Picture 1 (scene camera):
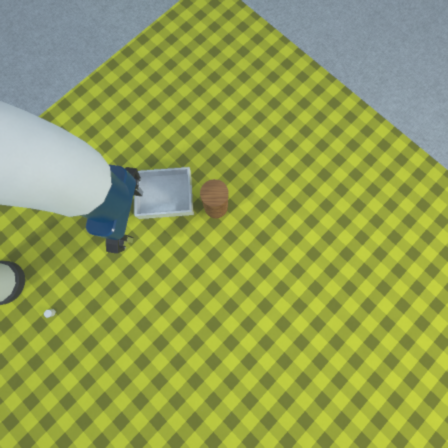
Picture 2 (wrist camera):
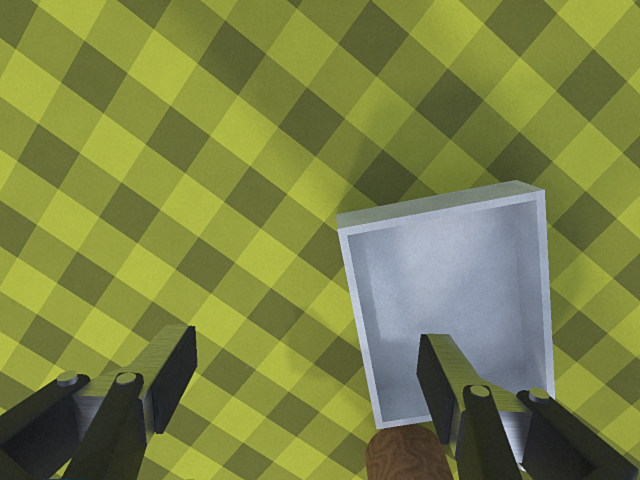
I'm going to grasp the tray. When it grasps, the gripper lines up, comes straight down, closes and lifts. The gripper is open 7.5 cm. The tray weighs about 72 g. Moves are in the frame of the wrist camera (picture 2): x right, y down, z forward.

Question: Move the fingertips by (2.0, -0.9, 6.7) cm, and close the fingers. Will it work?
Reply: No.

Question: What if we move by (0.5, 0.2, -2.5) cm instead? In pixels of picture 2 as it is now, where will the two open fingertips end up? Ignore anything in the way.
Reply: (188, 376) and (456, 385)

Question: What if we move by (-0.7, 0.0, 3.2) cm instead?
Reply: (203, 326) and (384, 333)
